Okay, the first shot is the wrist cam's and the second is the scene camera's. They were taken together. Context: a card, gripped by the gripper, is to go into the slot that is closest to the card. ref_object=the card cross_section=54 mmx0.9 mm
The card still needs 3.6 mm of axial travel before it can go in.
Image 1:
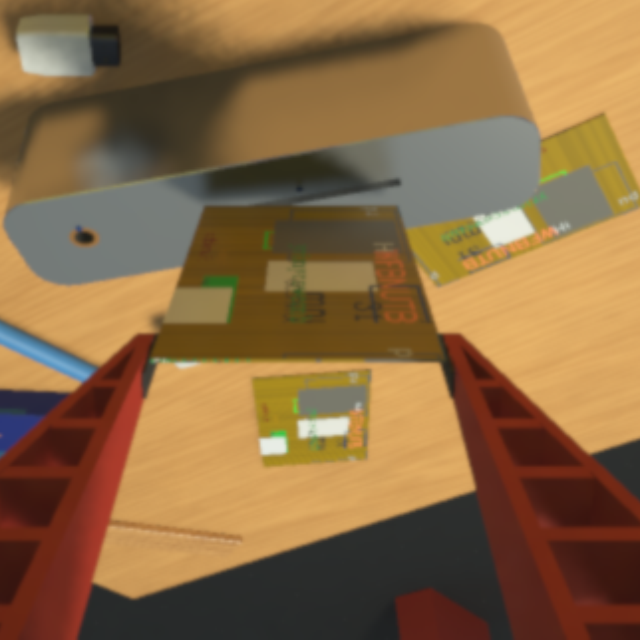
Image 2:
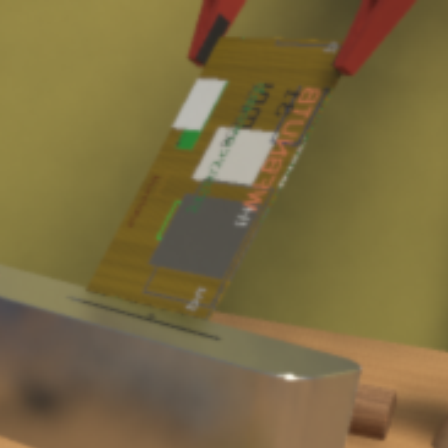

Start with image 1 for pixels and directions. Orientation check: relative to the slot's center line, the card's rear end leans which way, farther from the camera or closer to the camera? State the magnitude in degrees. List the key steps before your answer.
If it were straight, the card would be seen about 48° from end-on
It's seen about 19° from end-on
Its rear end leans 48 - 19 = 29° closer to the camera, so its leading end points farther from the camera
=> Closer, 29°

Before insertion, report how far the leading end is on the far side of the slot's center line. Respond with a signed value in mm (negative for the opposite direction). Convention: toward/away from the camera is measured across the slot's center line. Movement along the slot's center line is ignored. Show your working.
Image 1: leading end at (301, 206), slot at (302, 199)
Image 2: leading end at (144, 304), slot at (141, 317)
Let g be the gap along the axis, d the offset away from image 1's camera, and s the offset to the right in image 1
s ≈ -0.5 mm
In image 1 it looks 2.1 mm out along the axis: 0.73 g + 0.68 d = 2.1
In image 2 it looks 3.7 mm out along the axis: 0.98 g - 0.14 d - 0.14 s = 3.7
Solving: g = 3.6 mm, d = -0.8 mm
=> -0.8

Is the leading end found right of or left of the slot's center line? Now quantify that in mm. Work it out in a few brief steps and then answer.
Leading end at (301, 206), slot at (302, 199)
Gap along the axis ≈ 3.6 mm
Pushed straight in, it lands at (300, 197)
Its miss has a component of 1.9 px left
Scale that way ≈ 3.54 px/mm
Offset = 1.9 / 3.54 = 0.5 mm
=> Left, 0.5 mm

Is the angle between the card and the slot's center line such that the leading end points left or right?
Right

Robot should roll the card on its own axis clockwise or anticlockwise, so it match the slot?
anticlockwise

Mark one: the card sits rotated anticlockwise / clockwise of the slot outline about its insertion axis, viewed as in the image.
clockwise
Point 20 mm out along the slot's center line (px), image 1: (307, 254)
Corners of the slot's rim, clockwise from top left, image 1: (204, 212), (400, 177), (401, 185), (207, 219)
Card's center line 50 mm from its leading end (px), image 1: (299, 280)
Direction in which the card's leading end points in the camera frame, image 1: [0.00, -0.28, 0.96]
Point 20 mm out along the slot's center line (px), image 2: (152, 249)
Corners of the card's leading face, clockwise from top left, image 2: (88, 291), (204, 318), (205, 320), (90, 292)
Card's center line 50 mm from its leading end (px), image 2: (226, 151)
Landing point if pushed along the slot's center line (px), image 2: (142, 317)

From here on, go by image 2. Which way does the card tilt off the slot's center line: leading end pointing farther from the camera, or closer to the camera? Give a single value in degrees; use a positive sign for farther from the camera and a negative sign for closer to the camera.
-22

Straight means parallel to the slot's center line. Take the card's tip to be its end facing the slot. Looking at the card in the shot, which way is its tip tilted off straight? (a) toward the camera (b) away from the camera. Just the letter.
a
